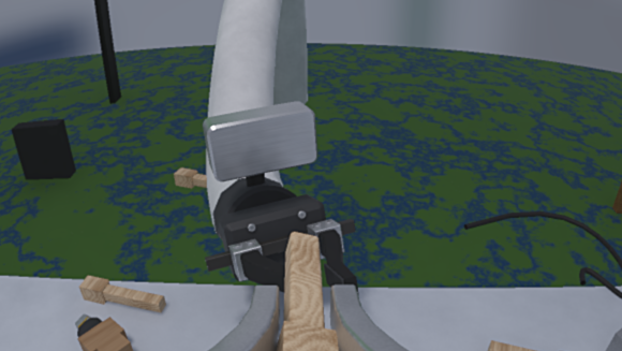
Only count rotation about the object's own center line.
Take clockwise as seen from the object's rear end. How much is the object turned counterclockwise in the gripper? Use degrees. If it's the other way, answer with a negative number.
-14
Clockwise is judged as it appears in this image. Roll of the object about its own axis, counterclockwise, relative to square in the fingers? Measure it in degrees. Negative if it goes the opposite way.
-14
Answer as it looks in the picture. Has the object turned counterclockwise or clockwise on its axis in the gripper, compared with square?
Clockwise
